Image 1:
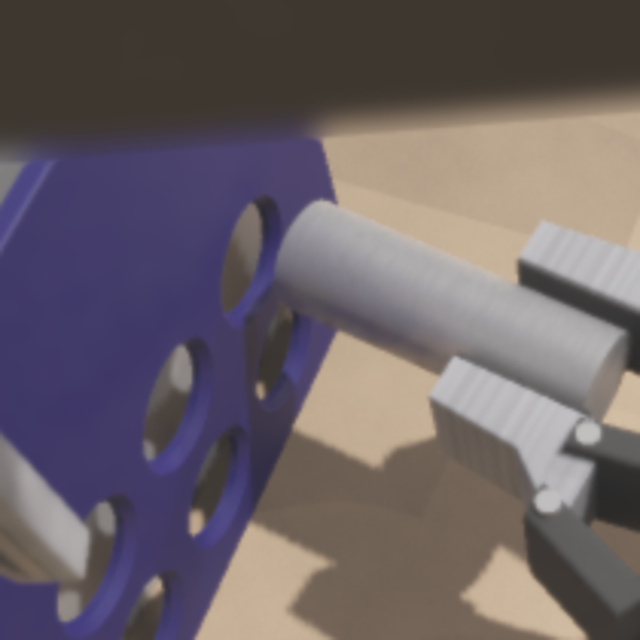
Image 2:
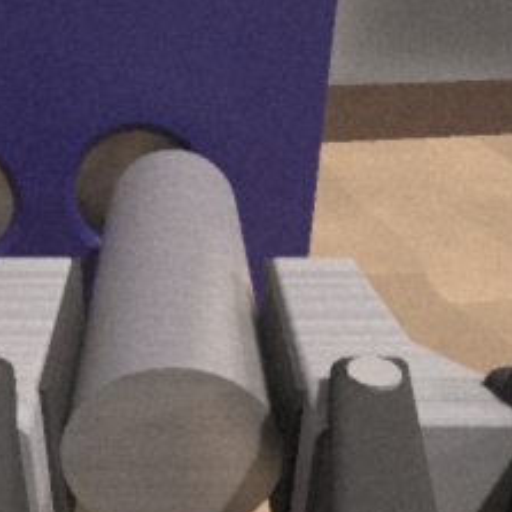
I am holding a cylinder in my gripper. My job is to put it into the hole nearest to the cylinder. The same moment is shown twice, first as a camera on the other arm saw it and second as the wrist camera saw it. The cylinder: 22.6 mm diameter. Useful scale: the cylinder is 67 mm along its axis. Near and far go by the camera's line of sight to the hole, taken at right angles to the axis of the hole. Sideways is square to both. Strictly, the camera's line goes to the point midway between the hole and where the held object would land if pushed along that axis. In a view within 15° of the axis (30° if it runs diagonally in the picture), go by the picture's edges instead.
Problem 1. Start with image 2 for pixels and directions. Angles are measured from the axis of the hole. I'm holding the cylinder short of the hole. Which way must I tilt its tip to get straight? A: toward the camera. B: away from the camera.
A

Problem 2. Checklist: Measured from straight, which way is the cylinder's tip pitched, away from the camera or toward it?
The tip is pitched 3.4° away from the camera.

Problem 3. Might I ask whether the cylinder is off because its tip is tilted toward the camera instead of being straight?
No

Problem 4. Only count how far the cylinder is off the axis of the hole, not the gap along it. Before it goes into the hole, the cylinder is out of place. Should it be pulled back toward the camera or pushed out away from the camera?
Pulled back

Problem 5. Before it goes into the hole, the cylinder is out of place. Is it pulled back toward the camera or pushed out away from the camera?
Pushed out

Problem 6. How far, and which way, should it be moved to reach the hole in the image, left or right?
4.8 mm left

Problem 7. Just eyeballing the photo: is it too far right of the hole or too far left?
It's too far right.

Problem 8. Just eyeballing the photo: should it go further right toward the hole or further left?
It should go further left.

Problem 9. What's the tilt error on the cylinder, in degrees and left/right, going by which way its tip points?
9.0° right
